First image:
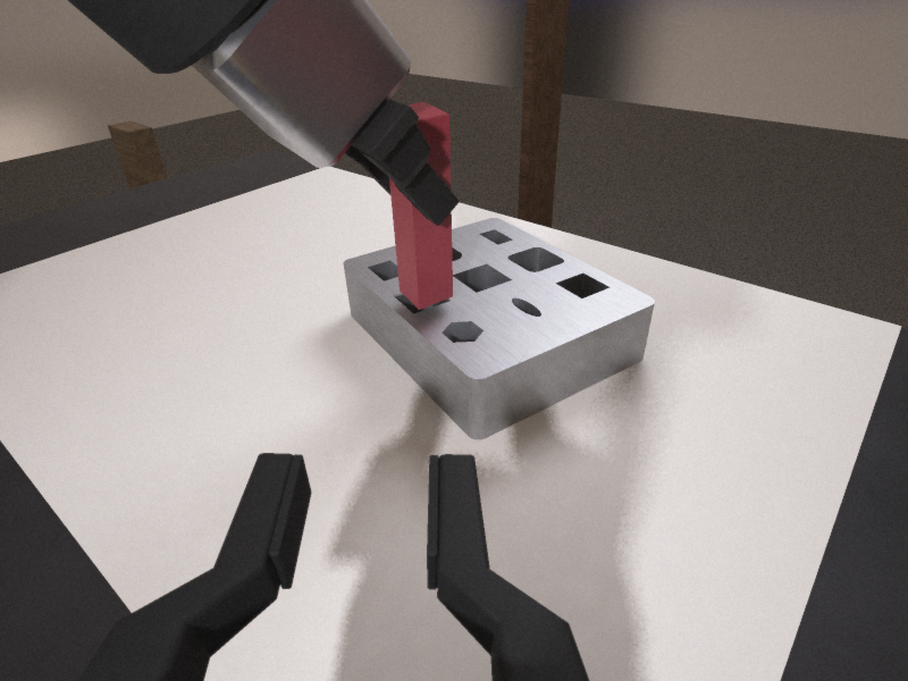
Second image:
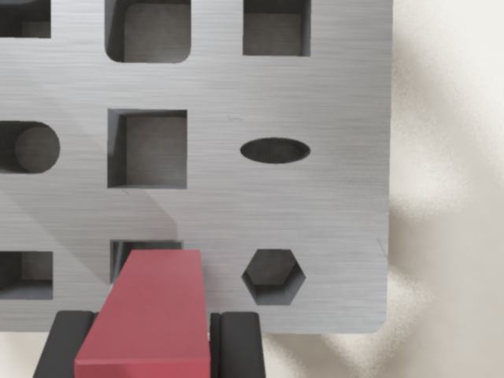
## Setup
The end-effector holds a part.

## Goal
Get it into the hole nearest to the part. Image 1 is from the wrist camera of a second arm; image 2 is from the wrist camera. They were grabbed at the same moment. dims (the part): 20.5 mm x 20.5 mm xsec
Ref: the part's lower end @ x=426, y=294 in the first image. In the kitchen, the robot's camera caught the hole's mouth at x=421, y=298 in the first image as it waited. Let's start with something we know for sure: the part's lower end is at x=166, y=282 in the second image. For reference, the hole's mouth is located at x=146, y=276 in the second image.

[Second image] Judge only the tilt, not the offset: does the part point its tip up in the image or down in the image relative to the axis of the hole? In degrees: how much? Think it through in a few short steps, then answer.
Tip at x=166, y=282
50 mm back along its center line: x=157, y=334
If it were straight, that would be at x=139, y=325
The difference has a component of 9.1 px down in the image
At about 4.42 px/mm, that's 9.1 / 4.42 = 2.1 mm
Its back end leans asin(2.1 / 50) = 2° that way, so its tip points up in the image
So: up, 2°
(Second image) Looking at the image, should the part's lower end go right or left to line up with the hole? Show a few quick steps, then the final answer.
Tip at x=166, y=282, hole at x=146, y=276
Gap along the axis ≈ 5.8 mm
Pushed straight in, it lands at x=168, y=279
Its miss has a component of 21.8 px right
Scale that way ≈ 3.19 px/mm
Offset = 21.8 / 3.19 = 6.8 mm
So: left
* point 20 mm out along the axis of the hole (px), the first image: x=419, y=265
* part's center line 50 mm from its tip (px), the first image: x=421, y=207
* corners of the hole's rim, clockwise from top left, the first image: x=394, y=295, x=428, y=284, x=449, y=300, x=414, y=312
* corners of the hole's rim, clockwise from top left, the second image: x=112, y=241, x=181, y=242, x=180, y=310, x=112, y=310
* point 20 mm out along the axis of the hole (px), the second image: x=136, y=289
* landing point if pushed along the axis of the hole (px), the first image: x=426, y=304
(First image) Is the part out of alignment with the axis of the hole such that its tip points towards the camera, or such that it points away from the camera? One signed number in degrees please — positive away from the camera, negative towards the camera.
5
